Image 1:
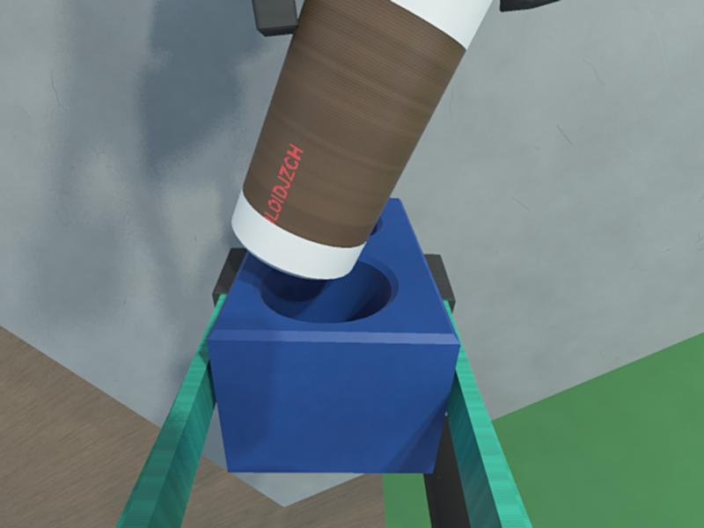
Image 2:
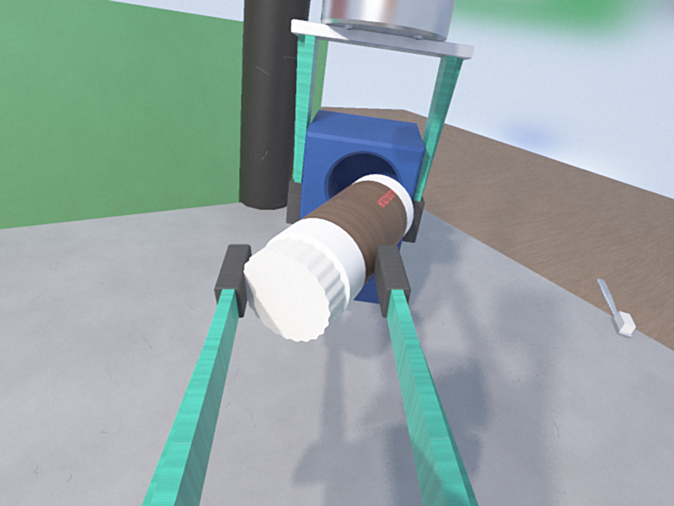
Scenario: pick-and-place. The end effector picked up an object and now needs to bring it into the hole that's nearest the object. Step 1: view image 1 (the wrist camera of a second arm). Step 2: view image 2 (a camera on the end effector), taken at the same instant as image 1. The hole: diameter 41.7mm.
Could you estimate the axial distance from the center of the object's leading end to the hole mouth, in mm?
9.5
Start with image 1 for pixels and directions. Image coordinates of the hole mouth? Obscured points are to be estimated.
(326, 279)
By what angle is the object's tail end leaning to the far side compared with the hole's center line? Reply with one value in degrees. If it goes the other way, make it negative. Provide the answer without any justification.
-3
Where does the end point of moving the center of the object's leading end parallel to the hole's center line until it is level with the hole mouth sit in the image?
(294, 270)
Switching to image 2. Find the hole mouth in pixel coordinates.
(362, 189)
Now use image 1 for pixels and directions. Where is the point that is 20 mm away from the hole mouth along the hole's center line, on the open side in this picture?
(327, 221)
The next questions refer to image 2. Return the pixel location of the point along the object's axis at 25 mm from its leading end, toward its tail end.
(362, 225)
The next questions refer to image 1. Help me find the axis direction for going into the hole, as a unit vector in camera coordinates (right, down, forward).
[-0.04, 0.88, 0.47]
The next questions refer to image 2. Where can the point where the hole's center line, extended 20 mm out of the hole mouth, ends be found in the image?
(361, 204)
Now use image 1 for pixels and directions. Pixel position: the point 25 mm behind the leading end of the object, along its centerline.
(323, 173)
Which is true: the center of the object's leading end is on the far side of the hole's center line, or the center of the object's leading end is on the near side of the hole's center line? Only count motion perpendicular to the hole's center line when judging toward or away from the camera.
far side
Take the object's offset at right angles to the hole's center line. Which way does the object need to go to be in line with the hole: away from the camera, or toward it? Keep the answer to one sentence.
It needs to go toward the camera.
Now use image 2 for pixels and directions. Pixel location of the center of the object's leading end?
(379, 208)
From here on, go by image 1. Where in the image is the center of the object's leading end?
(293, 244)
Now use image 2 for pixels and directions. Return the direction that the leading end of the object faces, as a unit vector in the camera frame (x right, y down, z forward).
[0.45, -0.42, 0.78]
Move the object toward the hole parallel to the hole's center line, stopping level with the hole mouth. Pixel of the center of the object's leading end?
(379, 201)
